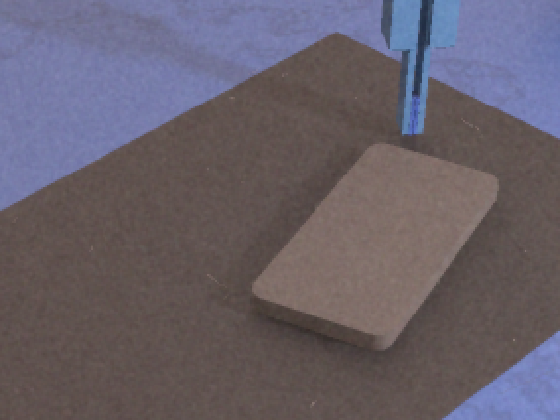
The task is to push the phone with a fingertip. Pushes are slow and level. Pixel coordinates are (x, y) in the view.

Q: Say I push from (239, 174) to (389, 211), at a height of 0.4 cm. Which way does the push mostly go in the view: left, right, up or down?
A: right

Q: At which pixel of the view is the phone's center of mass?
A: (379, 240)

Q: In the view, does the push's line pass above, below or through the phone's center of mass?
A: Above it

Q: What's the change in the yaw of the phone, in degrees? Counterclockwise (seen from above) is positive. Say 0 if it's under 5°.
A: -23
